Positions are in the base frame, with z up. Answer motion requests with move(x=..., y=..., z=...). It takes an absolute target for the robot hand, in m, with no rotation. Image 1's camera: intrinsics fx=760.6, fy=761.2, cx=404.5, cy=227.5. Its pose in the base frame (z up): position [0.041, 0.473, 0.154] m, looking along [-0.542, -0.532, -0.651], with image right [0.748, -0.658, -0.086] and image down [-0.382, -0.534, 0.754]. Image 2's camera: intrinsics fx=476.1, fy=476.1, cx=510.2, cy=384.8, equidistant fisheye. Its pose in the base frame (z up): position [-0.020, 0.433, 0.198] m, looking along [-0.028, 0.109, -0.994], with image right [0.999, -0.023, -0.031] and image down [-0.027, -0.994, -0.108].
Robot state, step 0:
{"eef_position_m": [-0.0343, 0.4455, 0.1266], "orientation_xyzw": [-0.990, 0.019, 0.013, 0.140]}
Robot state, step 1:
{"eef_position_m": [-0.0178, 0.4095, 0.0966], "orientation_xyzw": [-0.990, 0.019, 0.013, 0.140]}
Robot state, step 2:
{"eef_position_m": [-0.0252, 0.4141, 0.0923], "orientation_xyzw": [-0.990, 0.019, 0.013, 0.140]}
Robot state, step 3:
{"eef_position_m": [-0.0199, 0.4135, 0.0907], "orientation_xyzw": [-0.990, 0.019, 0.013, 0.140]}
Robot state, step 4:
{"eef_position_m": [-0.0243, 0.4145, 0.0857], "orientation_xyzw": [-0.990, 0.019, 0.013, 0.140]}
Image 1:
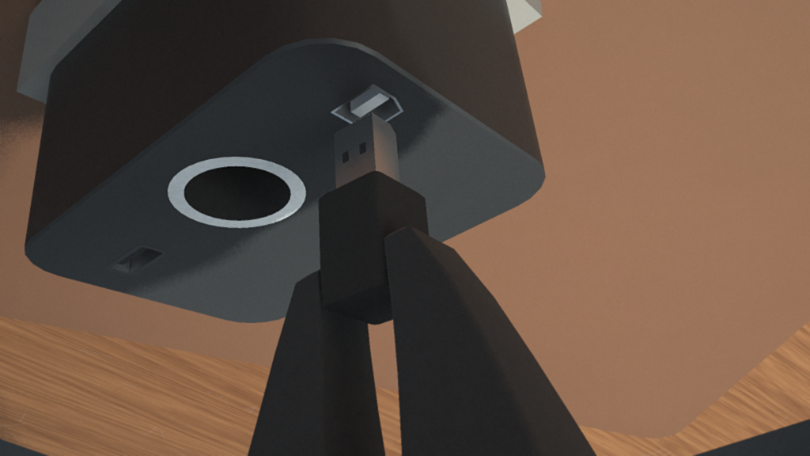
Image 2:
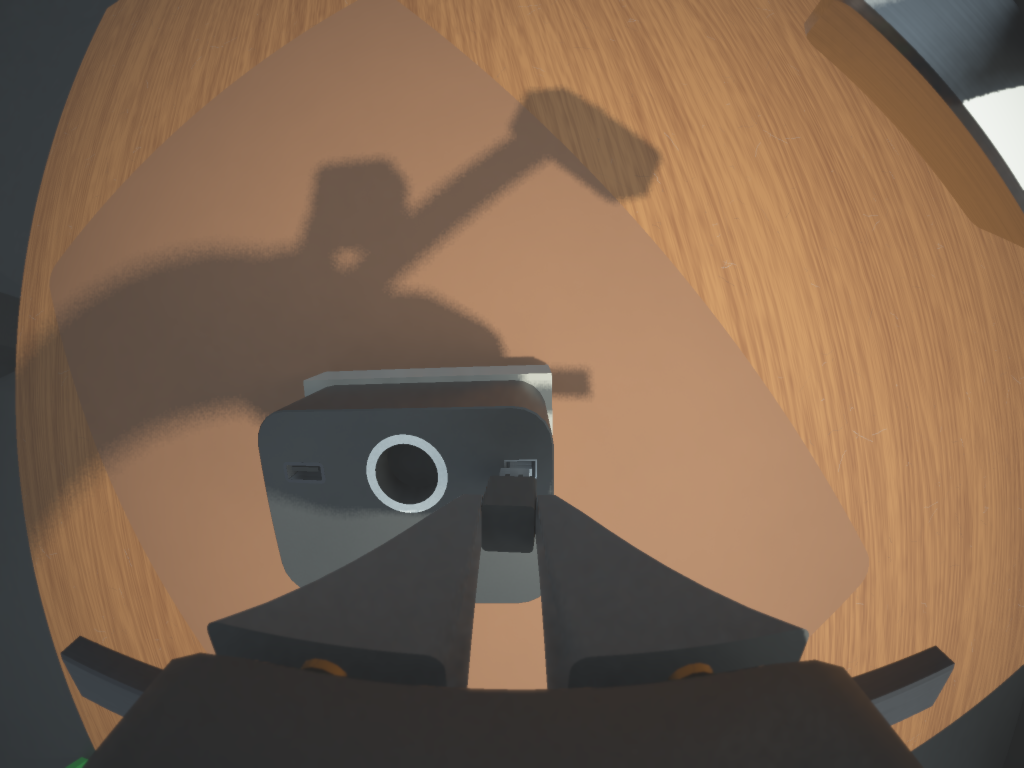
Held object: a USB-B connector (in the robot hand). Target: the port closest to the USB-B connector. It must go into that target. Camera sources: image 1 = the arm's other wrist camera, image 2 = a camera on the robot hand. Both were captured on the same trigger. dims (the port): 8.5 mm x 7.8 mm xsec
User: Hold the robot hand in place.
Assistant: move(x=-0.0243, y=0.4145, z=0.0857)
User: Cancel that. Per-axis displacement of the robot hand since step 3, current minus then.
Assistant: [-0.0044, 0.0010, -0.0050]
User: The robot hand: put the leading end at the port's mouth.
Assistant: move(x=-0.0227, y=0.4161, z=0.0830)
